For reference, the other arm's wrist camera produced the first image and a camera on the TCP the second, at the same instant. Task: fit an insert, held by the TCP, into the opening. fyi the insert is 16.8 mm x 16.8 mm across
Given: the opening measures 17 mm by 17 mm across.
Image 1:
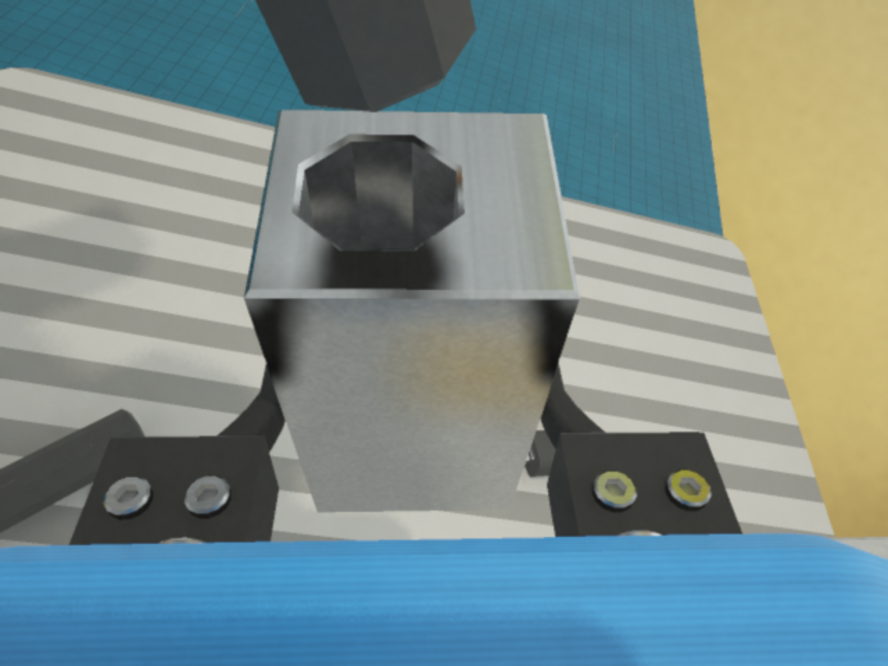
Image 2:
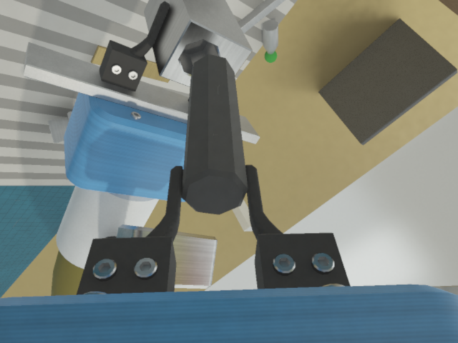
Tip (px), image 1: (384, 60)
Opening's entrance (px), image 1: (379, 188)
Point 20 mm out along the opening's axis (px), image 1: (369, 6)
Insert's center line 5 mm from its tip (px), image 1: (366, 9)
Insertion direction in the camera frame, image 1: [-0.04, 0.57, 0.82]
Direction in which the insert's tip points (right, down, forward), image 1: [0.23, 0.55, 0.80]
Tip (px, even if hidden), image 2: (212, 73)
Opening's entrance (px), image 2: (200, 60)
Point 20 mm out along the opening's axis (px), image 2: (210, 88)
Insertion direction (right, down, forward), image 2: [-0.27, -0.77, 0.58]
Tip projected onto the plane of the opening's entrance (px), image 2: (205, 55)
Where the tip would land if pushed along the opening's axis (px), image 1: (388, 170)
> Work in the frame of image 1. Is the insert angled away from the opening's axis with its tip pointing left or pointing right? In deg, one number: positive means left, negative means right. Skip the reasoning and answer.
-16
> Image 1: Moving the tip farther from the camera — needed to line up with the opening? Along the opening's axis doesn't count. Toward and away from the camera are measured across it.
No
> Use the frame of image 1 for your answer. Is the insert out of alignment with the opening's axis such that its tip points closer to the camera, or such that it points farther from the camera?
Closer
